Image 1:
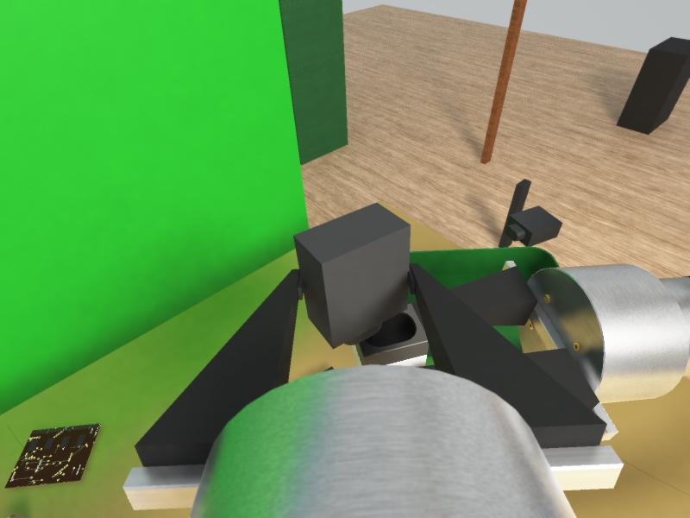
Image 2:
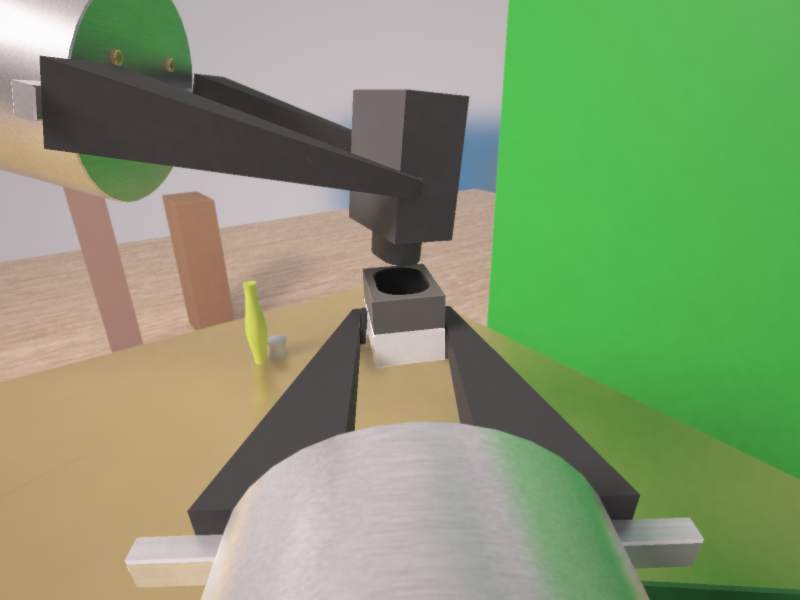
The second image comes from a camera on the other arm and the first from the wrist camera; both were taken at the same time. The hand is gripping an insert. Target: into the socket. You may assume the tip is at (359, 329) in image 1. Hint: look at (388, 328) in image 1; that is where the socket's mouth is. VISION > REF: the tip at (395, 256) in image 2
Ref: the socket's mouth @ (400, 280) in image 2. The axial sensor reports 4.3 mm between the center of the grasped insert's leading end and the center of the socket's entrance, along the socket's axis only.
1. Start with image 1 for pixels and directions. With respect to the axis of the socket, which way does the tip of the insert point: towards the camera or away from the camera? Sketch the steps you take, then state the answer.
If it were straight, the insert would be seen about 36° from end-on
It's seen about 42° from end-on
Its tail end leans 42 - 36 = 6° away from the camera, so its tip points towards the camera
=> Towards
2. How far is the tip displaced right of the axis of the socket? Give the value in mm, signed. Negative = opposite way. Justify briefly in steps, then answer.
Tip at (359, 329), socket at (388, 328)
Gap along the axis ≈ 4.3 mm
Pushed straight in, it lands at (359, 334)
Its miss has a component of 29.4 px left
Scale that way ≈ 1.91 px/mm
Offset = 29.4 / 1.91 = 15.4 mm
=> -15.4
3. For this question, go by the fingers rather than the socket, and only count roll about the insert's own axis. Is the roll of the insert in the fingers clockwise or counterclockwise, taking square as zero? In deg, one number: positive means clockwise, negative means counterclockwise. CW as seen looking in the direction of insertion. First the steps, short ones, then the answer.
Across its tip, its midline runs from (339, 340) to (377, 319)
Square in the fingers, that would run from (336, 331) to (381, 328)
So it's rolled about 31° counterclockwise
=> -31
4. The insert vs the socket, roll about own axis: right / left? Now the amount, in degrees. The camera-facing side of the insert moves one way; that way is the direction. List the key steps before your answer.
Across its tip, its midline runs from (339, 340) to (377, 319)
Matched to the socket, that would run from (337, 335) to (380, 324)
So it's rolled about 18° right
=> 18 deg right
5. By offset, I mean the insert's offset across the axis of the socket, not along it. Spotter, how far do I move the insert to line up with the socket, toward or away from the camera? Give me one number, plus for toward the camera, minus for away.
-4.6 mm
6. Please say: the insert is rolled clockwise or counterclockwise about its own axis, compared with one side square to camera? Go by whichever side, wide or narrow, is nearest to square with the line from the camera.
Counterclockwise
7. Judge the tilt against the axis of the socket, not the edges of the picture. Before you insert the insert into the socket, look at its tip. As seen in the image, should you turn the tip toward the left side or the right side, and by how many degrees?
The left side, 2 degrees
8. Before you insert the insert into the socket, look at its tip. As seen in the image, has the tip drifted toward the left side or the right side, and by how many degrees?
The right side, 2 degrees
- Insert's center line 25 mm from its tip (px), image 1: (356, 294)
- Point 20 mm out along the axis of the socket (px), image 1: (390, 304)
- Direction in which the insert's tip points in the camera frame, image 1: [0.07, 0.79, 0.61]
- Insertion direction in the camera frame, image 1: [0.04, 0.72, 0.69]
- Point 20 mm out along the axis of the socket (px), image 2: (398, 229)
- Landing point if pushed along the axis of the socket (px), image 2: (395, 266)
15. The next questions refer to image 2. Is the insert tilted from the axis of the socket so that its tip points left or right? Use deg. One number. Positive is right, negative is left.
-6
